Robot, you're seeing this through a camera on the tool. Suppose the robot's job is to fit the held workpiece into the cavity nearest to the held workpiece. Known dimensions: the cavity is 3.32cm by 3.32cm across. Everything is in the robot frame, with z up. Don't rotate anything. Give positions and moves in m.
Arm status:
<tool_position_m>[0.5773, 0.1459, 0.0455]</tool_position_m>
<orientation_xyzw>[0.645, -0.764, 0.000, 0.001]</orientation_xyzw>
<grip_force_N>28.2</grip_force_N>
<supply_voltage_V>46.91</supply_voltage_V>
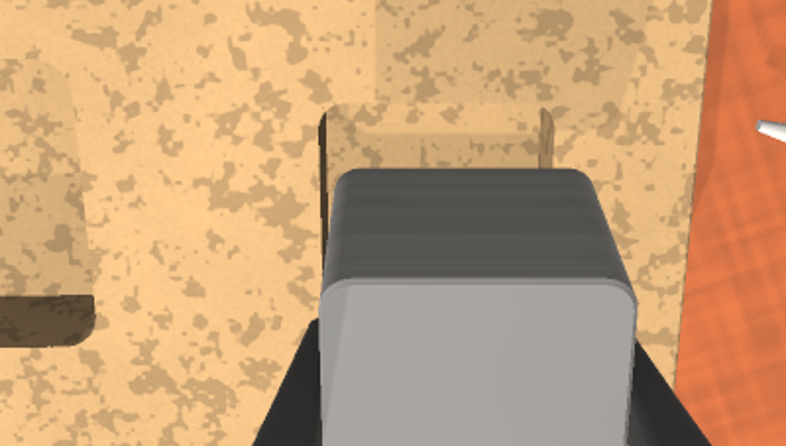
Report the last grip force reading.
28.2 N
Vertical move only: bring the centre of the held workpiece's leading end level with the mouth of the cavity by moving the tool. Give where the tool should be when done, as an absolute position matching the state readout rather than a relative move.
[0.5773, 0.1459, 0.0284]
